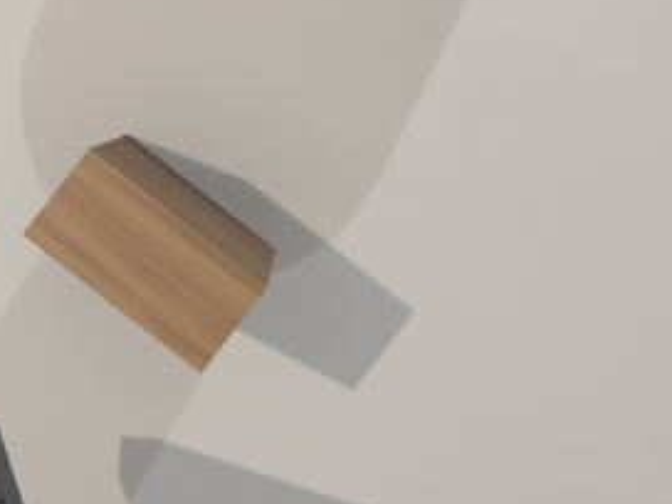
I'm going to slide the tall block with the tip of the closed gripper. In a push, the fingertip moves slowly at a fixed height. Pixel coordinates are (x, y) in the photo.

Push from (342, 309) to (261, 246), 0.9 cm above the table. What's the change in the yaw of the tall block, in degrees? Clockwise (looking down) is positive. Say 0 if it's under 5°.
-18

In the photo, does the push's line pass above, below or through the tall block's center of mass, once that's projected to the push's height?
Above it

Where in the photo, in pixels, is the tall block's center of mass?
(160, 242)
